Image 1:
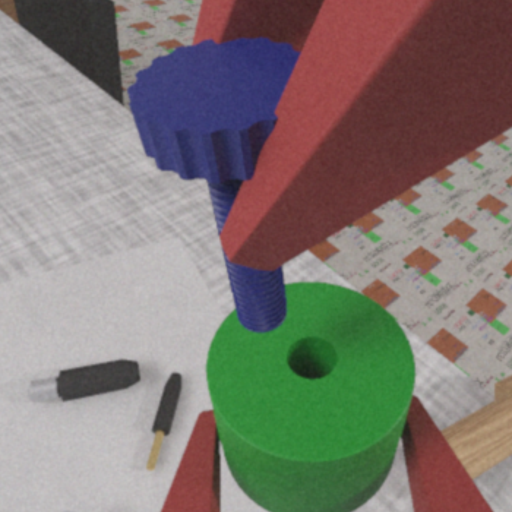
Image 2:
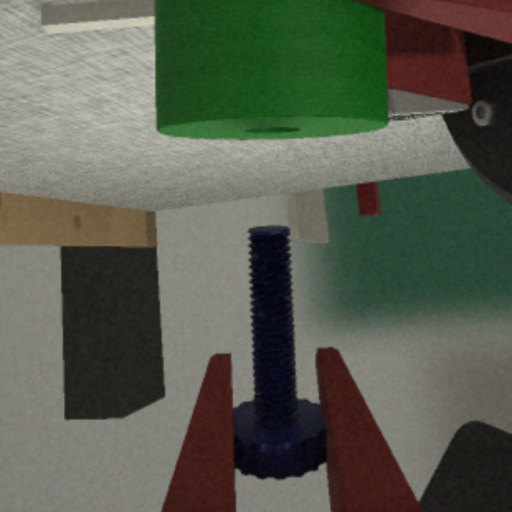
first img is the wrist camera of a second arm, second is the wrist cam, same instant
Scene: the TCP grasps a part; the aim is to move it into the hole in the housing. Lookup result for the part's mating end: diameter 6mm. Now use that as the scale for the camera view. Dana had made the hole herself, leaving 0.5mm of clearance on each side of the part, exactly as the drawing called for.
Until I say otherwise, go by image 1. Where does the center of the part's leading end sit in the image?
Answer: (262, 313)
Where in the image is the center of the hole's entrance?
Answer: (311, 357)
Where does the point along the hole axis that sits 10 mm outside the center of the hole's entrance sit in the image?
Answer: (312, 311)
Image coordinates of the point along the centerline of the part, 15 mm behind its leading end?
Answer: (246, 220)
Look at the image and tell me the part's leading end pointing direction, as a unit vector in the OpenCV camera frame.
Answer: [0.06, 0.69, 0.72]
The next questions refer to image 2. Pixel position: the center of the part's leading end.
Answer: (268, 228)
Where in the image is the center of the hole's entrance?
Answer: (272, 130)
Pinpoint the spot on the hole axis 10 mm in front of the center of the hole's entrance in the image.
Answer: (274, 210)
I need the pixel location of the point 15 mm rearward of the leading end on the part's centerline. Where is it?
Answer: (273, 340)
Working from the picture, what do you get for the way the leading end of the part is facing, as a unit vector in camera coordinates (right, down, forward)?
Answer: [-0.04, -1.00, 0.01]
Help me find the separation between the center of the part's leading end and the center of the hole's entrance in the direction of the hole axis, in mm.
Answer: 12.6
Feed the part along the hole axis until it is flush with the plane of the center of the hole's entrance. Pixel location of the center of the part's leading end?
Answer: (266, 135)
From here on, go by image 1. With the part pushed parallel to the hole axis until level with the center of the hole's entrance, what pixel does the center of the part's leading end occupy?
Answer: (267, 372)
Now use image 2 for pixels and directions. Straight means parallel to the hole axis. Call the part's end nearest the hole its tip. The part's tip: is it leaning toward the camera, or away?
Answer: toward
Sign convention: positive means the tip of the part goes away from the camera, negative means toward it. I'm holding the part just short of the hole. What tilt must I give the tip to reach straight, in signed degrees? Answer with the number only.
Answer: 3
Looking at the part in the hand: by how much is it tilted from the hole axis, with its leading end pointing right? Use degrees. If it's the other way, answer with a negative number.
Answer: -1
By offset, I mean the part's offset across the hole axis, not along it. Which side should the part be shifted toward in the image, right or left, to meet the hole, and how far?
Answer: Right, 0.8 mm
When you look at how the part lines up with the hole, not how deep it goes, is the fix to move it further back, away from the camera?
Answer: No
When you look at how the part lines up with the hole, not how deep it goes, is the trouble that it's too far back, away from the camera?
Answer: Yes
